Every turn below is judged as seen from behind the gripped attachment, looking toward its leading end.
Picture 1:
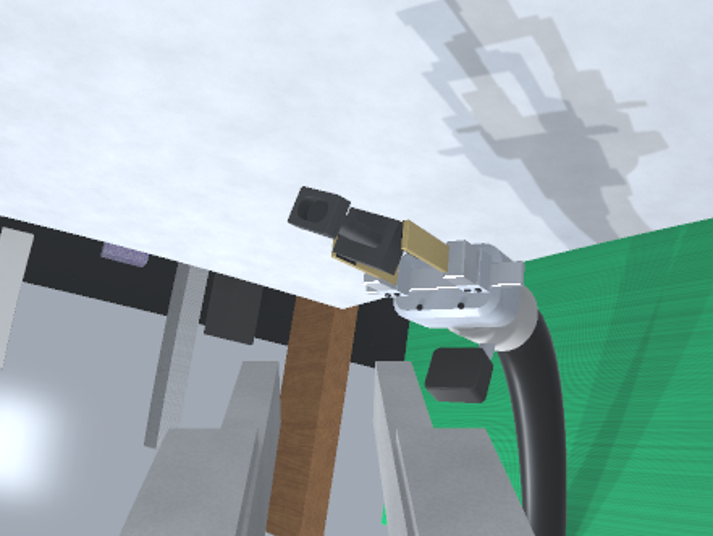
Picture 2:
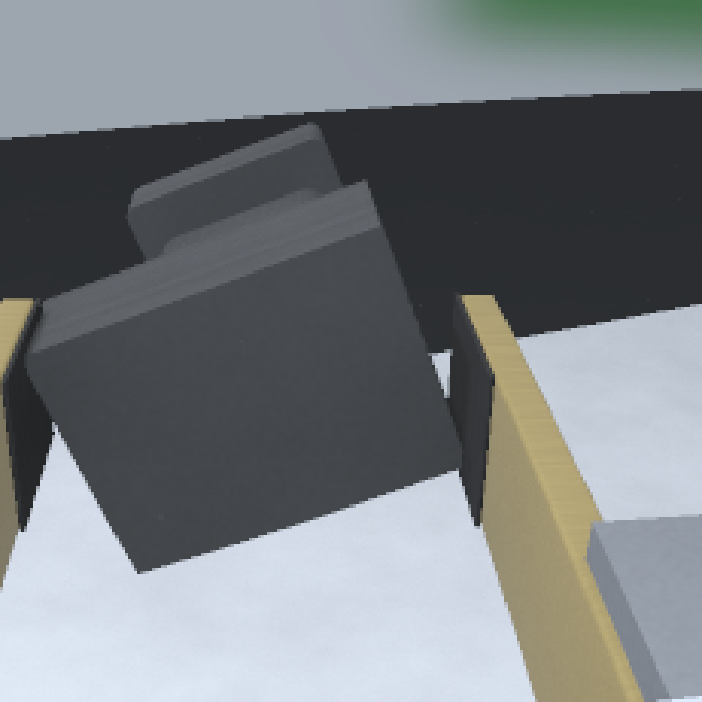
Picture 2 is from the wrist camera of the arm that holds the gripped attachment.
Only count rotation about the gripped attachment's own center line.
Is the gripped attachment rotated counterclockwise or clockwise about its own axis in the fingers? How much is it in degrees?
21° counterclockwise

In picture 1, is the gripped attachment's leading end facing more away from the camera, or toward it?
Toward

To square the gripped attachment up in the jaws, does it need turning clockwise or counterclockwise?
Clockwise
